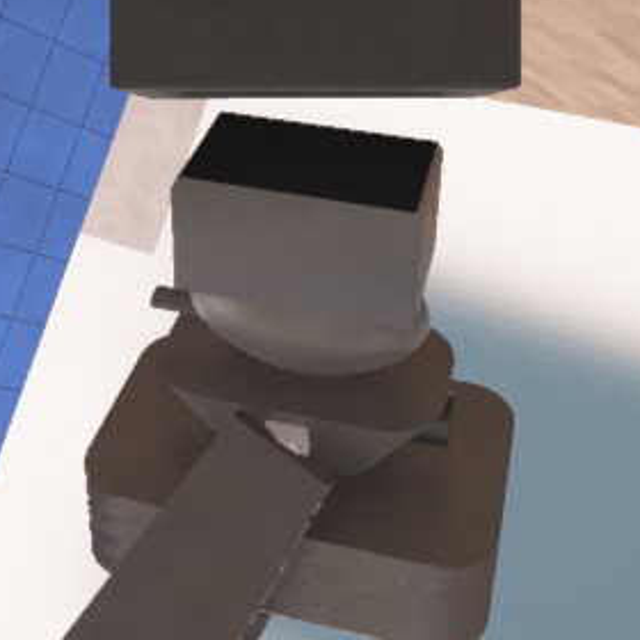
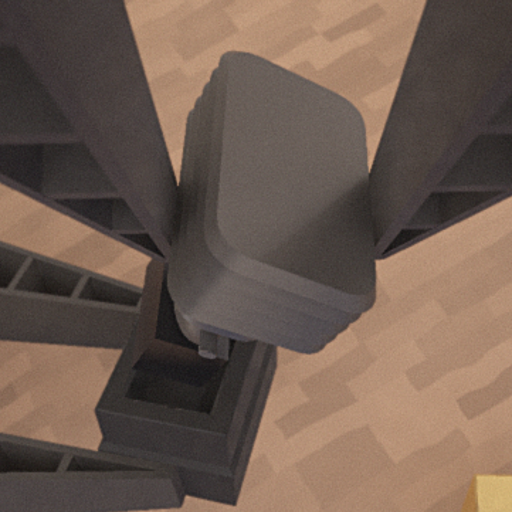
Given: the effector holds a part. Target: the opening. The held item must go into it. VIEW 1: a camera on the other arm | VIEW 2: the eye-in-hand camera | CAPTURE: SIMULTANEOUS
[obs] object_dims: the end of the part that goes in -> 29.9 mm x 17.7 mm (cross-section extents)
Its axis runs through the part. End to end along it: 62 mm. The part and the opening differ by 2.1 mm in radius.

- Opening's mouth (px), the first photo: [312, 94]
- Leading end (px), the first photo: [311, 158]
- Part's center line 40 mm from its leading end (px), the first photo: [304, 408]
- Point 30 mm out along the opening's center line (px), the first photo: [313, 337]
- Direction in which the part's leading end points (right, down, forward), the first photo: [0.01, -0.88, -0.47]
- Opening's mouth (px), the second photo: [187, 350]
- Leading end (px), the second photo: [170, 328]
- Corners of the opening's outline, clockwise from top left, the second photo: [168, 297], [245, 310], [209, 412], [124, 395]
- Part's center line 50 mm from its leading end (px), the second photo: [267, 206]
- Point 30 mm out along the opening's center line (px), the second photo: [175, 264]
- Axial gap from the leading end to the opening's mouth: 7.9 mm
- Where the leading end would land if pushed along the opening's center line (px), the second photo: [173, 349]
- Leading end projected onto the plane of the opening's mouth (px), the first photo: [311, 93]

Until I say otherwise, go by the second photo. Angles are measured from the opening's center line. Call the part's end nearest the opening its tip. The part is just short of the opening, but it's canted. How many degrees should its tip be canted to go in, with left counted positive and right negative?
-26.9°

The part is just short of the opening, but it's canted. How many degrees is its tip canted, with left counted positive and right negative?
+26.9°

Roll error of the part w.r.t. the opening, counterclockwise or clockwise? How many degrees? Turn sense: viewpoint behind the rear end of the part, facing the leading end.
Counterclockwise, 14.0°

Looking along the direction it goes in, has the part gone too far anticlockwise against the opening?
Yes

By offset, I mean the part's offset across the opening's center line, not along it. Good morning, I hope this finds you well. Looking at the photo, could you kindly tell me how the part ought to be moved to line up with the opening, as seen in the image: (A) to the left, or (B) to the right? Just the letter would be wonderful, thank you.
B

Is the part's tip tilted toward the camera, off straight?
No.

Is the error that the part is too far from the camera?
Yes

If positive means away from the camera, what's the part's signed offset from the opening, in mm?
+1.3 mm
